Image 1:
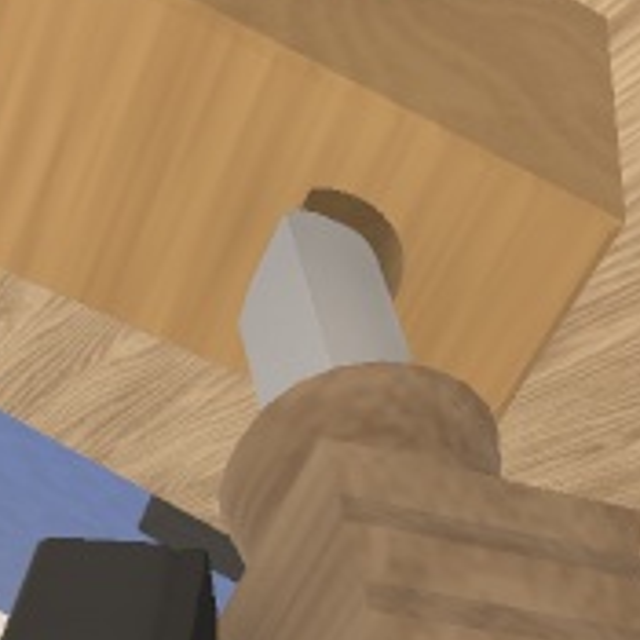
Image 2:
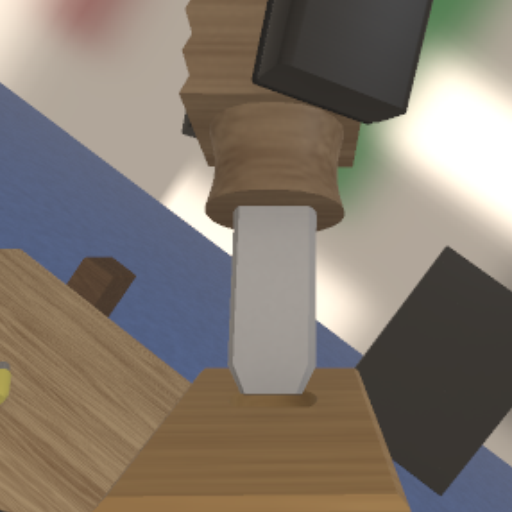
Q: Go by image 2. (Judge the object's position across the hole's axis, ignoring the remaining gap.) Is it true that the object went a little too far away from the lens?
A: No
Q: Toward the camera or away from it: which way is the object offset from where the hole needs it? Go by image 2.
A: Toward
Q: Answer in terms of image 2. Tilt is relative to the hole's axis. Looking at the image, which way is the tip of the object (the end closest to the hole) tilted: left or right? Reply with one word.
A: left
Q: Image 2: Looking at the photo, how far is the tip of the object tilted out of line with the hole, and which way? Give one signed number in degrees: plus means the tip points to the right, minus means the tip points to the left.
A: -2°
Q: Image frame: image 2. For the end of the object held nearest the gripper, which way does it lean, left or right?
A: right
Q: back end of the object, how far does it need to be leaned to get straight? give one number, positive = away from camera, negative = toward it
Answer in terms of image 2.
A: -18°
